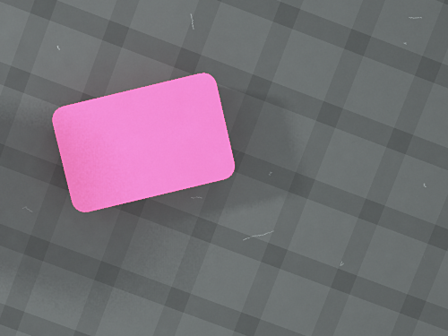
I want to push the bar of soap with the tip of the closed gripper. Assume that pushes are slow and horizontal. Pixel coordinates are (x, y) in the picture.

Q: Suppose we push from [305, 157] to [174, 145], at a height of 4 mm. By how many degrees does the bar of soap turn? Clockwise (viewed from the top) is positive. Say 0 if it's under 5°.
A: 0
